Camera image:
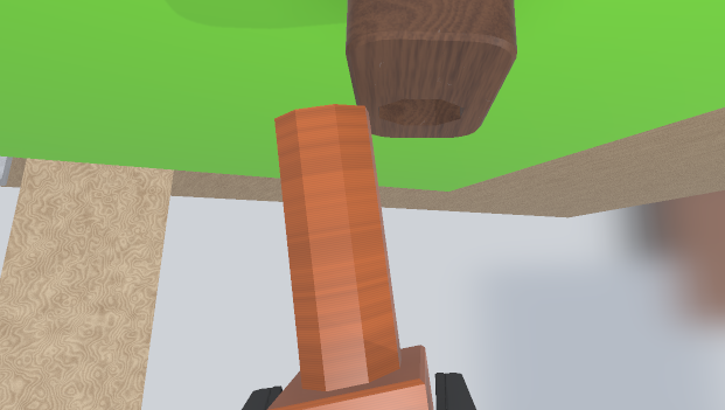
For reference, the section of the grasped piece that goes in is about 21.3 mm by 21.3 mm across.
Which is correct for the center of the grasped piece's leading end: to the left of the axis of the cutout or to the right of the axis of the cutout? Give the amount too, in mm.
Left, 25.8 mm

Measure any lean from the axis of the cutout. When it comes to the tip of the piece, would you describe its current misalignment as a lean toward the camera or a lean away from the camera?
Toward

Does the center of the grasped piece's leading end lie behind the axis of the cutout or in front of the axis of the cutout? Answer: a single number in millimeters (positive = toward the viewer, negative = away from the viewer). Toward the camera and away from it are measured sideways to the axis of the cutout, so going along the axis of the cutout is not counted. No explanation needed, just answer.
19.1

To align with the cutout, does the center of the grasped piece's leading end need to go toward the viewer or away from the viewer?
Away

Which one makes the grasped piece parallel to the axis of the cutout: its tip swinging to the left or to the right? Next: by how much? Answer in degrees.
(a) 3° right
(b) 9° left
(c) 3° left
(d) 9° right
d

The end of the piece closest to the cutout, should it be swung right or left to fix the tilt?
It should be swung right.

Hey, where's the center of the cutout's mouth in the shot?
[421, 113]

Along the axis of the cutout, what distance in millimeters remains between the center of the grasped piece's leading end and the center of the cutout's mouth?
7.6 mm

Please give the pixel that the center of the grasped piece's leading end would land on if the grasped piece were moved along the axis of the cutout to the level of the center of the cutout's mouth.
[325, 87]

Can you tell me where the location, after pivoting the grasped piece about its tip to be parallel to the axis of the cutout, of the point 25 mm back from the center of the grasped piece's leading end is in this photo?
[318, 217]

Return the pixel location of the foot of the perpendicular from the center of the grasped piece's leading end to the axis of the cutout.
[421, 138]
